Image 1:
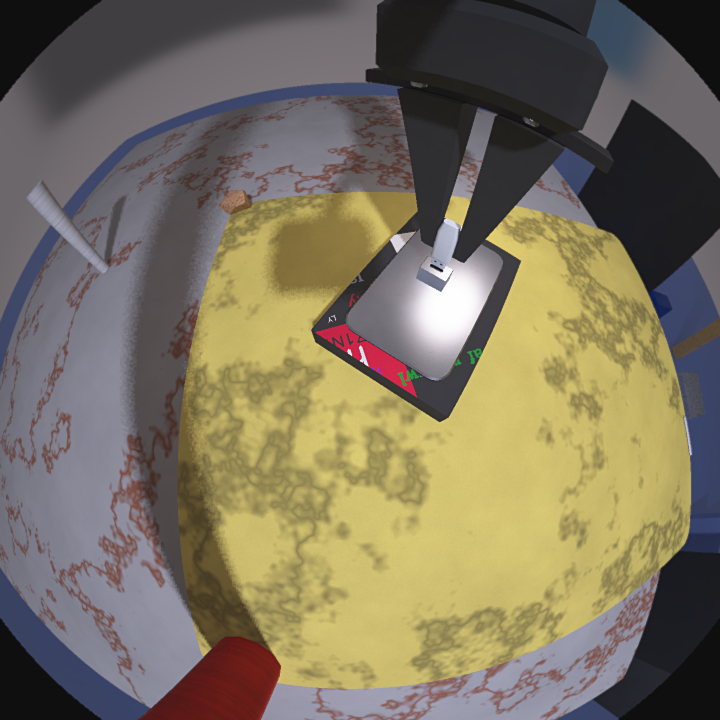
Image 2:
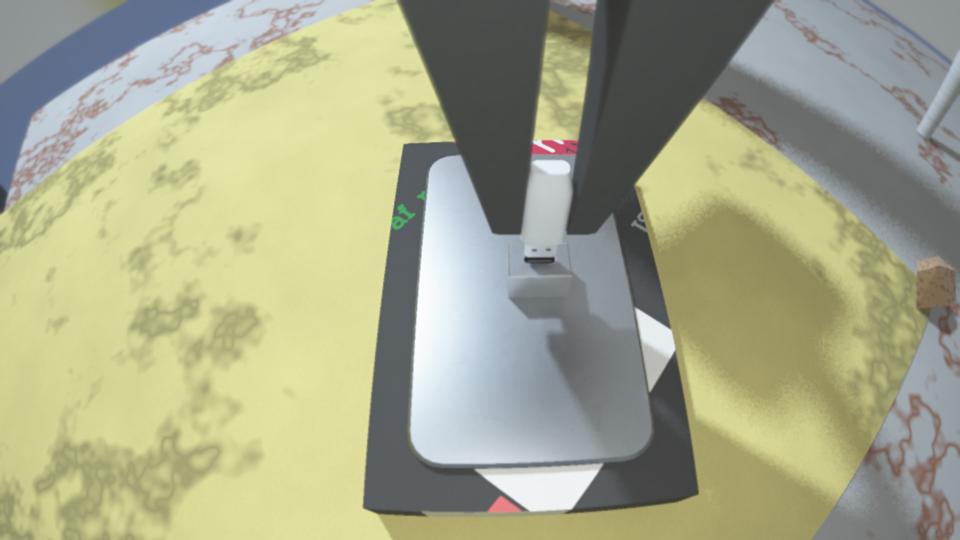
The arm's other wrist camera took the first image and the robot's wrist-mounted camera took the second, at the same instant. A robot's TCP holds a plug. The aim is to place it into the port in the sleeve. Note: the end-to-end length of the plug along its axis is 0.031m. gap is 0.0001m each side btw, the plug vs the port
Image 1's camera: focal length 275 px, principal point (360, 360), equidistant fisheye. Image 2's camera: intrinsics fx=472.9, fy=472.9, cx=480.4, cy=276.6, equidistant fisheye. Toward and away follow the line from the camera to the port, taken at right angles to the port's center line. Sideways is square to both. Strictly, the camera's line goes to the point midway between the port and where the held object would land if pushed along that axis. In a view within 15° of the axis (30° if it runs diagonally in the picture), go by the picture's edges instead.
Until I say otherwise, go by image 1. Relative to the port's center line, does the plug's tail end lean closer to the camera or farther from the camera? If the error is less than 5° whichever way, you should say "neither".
neither
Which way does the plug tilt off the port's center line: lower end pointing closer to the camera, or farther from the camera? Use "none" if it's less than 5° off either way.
none
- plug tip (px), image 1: (437, 265)
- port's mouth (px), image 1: (436, 268)
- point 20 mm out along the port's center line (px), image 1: (445, 243)
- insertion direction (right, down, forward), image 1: [0.00, 0.36, 0.93]
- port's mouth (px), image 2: (539, 259)
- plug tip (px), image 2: (540, 253)
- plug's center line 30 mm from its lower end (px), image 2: (550, 171)
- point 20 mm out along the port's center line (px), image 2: (545, 209)
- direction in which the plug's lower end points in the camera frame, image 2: [0.02, 0.55, 0.83]
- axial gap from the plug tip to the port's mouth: 3 mm
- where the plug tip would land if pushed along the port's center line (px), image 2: (539, 259)
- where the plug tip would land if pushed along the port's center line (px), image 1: (436, 268)
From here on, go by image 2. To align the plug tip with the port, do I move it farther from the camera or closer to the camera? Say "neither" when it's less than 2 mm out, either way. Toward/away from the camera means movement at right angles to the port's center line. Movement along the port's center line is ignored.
neither
